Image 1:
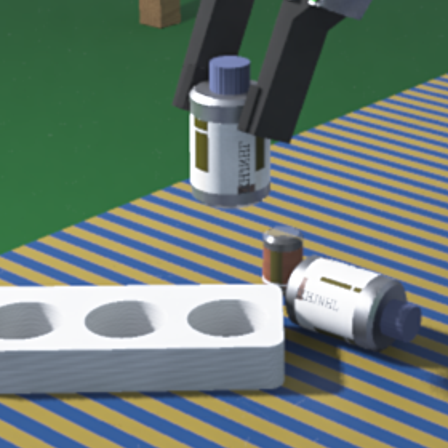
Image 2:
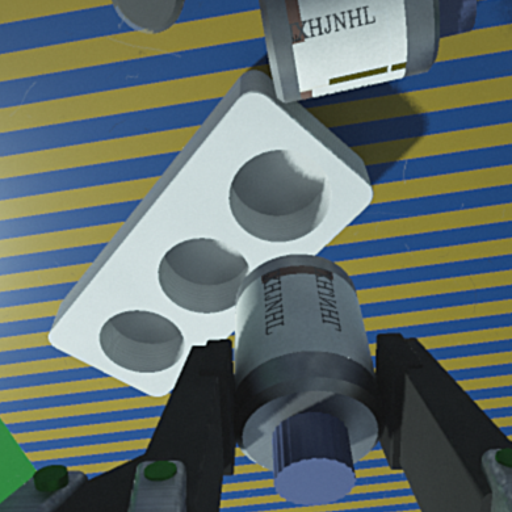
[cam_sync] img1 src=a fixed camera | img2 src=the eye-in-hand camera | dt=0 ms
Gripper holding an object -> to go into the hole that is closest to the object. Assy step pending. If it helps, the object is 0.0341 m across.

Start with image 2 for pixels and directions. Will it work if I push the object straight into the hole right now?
No. Move the object 1.8 mm to the left. Then push it straight in.
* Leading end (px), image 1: [231, 195]
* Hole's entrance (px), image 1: [228, 317]
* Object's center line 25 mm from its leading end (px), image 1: [230, 141]
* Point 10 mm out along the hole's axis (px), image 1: [227, 297]
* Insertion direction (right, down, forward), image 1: [-0.03, 0.95, 0.30]
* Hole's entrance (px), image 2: [280, 198]
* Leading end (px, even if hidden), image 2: [295, 299]
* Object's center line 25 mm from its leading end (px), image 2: [302, 361]
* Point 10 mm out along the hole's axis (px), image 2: [281, 212]
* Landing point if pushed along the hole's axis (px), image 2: [285, 197]
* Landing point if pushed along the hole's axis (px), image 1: [231, 318]
